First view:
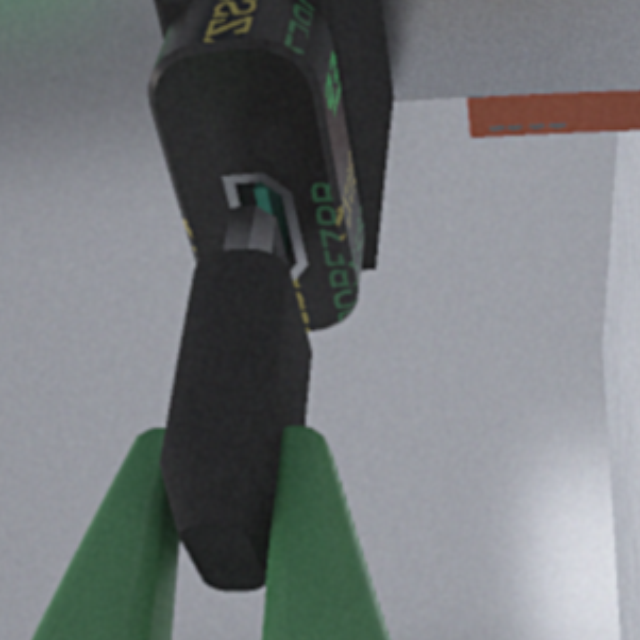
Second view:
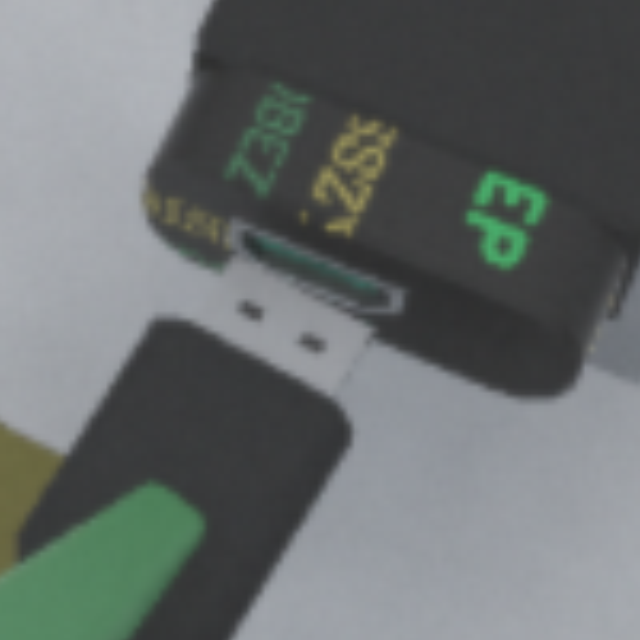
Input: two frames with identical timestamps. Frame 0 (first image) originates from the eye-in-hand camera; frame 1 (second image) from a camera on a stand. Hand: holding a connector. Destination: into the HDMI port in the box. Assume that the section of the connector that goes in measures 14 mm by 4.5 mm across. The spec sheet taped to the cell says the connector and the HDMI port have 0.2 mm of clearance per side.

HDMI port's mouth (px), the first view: [268, 231]
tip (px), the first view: [264, 248]
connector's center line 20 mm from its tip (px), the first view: [243, 394]
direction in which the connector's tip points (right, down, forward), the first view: [-0.05, -0.84, 0.54]
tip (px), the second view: [302, 300]
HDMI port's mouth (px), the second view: [314, 272]
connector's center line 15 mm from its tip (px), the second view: [219, 433]
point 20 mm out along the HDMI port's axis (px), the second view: [224, 458]
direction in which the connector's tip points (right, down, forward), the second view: [0.50, -0.79, 0.36]
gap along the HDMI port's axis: 3 mm
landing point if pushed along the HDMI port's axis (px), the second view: [315, 273]
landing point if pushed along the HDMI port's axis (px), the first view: [268, 230]
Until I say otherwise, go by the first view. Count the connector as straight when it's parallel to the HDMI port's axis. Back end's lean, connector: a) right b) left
a
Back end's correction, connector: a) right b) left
b
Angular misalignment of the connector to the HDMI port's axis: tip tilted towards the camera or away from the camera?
towards
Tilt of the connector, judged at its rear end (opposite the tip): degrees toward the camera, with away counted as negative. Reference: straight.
-5.2°
